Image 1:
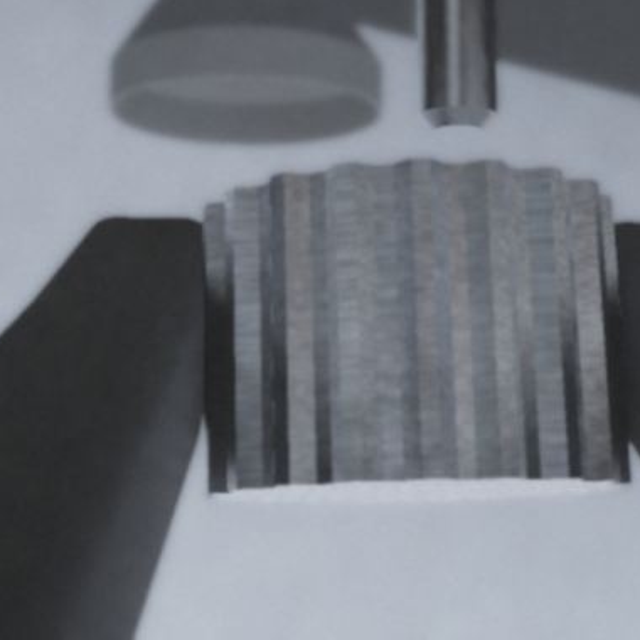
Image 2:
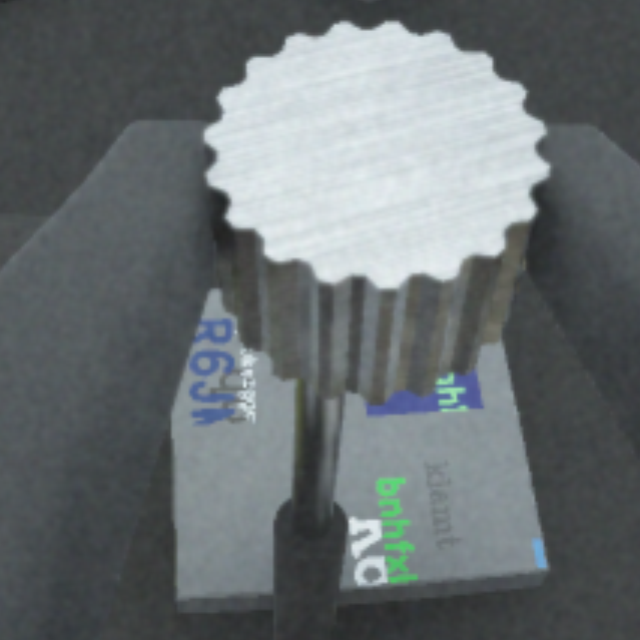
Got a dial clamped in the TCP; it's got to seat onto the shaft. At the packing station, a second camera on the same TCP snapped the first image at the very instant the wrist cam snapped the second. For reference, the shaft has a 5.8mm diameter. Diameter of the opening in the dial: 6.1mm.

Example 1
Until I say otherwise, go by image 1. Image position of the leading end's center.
(405,213)
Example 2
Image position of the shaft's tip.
(457,131)
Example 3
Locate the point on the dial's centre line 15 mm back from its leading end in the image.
(413,425)
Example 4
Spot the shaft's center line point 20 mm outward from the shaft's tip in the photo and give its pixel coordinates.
(460,411)
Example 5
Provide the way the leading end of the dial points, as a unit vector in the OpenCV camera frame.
[-0.02, -0.97, 0.22]
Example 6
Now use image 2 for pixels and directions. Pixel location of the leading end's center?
(368,271)
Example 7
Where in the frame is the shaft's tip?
(326,306)
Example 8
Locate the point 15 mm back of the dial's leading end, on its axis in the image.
(374,176)
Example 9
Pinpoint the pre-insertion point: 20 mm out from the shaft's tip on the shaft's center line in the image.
(335,176)
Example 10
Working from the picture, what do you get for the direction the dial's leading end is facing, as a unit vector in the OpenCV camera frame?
[0.01, 0.65, 0.76]
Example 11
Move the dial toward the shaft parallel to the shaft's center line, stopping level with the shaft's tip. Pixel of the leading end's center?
(364,307)
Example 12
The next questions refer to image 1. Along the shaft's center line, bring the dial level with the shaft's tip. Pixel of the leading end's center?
(404,130)
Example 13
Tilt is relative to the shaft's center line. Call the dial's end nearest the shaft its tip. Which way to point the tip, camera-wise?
Toward the camera.
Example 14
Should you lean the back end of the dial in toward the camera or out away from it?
away
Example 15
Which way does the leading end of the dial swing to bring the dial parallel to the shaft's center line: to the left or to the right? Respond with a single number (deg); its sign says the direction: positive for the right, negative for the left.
+2
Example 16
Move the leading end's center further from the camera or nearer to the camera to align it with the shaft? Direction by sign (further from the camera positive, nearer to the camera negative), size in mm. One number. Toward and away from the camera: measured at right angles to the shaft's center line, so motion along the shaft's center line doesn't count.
0
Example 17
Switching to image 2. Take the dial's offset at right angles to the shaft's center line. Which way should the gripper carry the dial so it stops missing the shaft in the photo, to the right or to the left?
It should carry it to the left.
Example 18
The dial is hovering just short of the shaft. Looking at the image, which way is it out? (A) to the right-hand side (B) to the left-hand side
A
